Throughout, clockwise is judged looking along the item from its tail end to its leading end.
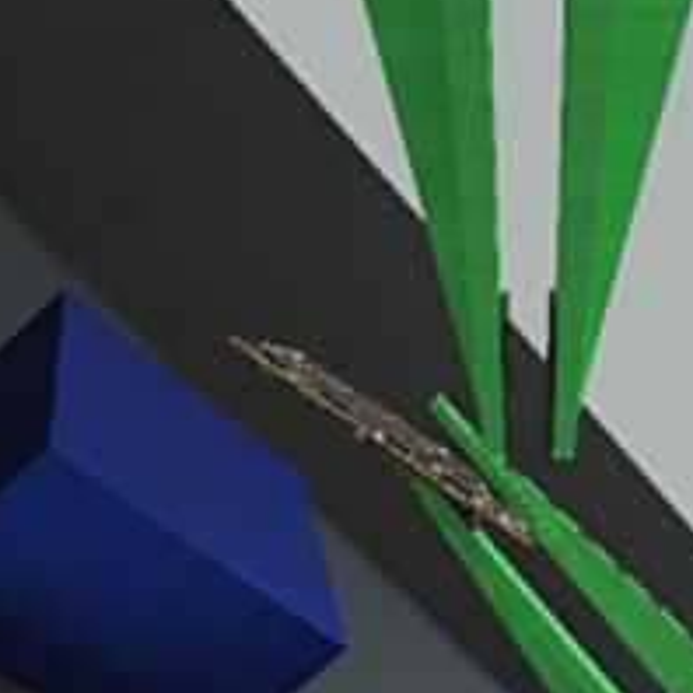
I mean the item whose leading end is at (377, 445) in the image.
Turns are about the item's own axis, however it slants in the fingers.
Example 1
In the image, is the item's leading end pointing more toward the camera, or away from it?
Toward
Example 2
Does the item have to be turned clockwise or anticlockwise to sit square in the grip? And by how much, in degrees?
Anticlockwise, 15°
